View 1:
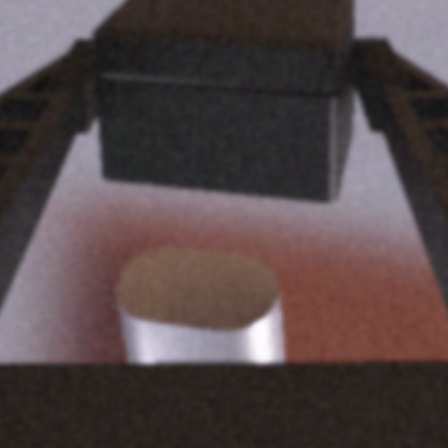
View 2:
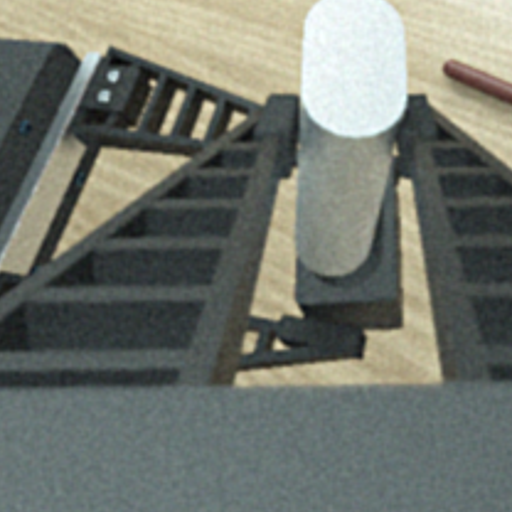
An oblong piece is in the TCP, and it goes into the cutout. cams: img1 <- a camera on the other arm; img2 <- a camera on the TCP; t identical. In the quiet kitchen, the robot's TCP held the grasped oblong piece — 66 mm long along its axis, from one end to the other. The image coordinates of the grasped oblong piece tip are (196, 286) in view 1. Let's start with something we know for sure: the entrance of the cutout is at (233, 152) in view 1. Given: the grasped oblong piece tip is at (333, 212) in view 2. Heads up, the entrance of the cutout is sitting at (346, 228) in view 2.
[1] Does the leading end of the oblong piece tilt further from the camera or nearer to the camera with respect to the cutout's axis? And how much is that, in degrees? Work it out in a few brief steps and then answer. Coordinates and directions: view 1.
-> Leading end at (196, 286)
10 mm back along its center line: (201, 324)
If it were straight, that would be at (198, 332)
The difference has a component of 6.5 px further from the camera
At about 3.58 px/mm, that's 6.5 / 3.58 = 1.8 mm
Its back end leans asin(1.8 / 10) = 10° that way, so its leading end points nearer to the camera
Answer: nearer, 10°

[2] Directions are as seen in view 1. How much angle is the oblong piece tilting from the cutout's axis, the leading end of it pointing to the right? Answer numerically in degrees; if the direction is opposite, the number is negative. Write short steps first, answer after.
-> Leading end at (196, 286)
10 mm back along its center line: (201, 324)
If it were straight, that would be at (198, 332)
The difference has a component of 3.0 px to the right
At about 5.2 px/mm, that's 3.0 / 5.2 = 0.6 mm
Its back end leans asin(0.6 / 10) = 3° that way, so its leading end points to the left
Answer: -3

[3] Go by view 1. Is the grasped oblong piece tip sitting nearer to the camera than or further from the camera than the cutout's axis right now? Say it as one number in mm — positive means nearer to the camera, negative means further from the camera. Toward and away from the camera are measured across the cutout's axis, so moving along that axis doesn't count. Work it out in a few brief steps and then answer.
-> View 1: leading end at (196, 286), cutout at (233, 152)
View 2: leading end at (333, 212), cutout at (346, 228)
Let g be the gap along the axis, d the offset away from view 1's camera, and s the offset to the right in view 1
s ≈ -7.6 mm
In view 1 it looks 24.3 mm out along the axis: 0.87 g - 0.48 d - 0.01 s = 24.3
In view 2 it looks -1.9 mm across the axis (right is positive): 0.84 d + 0.54 s = -1.9
Solving: g = 29.3 mm, d = 2.6 mm
Answer: -2.6

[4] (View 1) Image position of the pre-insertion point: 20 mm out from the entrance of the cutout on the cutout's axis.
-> (236, 250)

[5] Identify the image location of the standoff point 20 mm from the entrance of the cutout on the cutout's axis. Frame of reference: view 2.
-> (336, 197)

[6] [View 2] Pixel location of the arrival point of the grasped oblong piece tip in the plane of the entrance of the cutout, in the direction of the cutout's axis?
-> (347, 256)

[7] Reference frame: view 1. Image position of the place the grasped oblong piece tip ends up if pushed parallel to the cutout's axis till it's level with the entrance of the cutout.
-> (191, 147)
